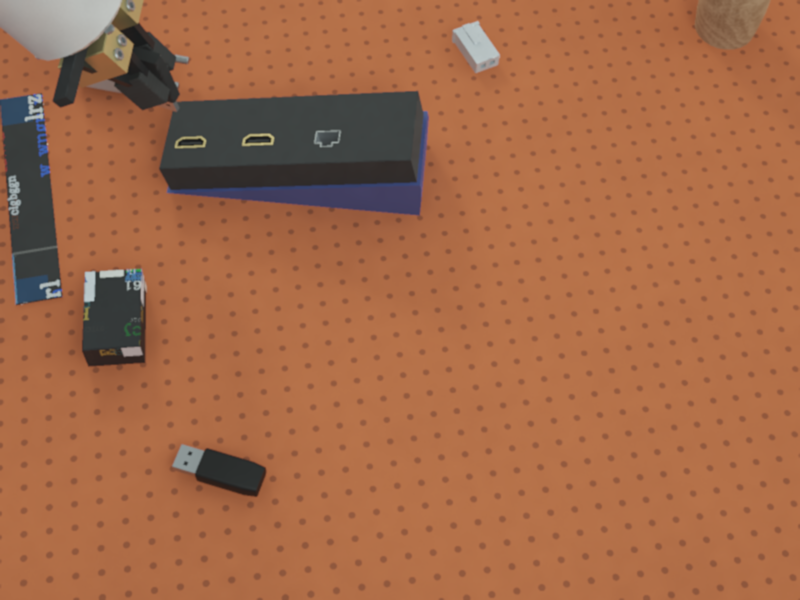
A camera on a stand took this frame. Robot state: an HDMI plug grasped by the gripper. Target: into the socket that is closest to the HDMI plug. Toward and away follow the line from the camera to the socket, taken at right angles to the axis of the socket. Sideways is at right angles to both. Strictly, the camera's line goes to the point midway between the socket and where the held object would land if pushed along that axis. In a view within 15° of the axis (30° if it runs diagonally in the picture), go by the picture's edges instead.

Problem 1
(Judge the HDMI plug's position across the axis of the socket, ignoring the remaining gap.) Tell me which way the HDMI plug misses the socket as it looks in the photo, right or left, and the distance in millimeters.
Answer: Left, 2.2 millimeters
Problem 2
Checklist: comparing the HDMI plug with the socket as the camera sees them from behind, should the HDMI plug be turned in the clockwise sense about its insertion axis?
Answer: No
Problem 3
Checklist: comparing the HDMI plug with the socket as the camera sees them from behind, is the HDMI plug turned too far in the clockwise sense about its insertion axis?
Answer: Yes
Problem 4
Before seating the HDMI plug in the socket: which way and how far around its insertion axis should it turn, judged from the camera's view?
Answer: counterclockwise 19.7°
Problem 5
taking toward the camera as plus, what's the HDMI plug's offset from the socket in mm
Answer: -1.8 mm
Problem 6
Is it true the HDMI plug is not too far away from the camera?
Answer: No
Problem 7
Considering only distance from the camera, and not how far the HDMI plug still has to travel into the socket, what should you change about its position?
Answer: Move it closer to the camera
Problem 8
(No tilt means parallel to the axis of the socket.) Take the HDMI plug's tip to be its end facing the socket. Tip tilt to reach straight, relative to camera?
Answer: 3.7° toward the camera.
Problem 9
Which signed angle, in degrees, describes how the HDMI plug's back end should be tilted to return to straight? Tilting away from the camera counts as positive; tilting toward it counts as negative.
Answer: +3.7°
